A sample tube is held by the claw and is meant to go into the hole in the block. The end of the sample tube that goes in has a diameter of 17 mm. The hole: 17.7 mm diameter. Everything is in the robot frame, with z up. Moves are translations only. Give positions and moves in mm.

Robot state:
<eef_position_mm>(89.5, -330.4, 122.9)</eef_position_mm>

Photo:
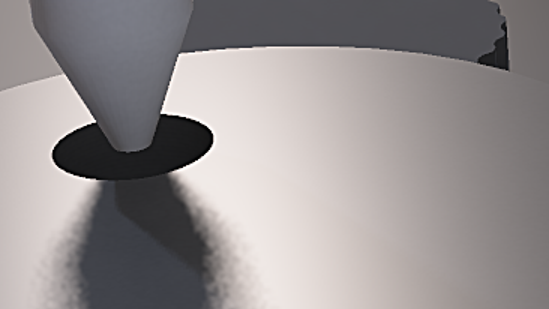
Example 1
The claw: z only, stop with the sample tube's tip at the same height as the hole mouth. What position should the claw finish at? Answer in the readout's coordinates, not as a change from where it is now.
(89.5, -330.4, 122.7)
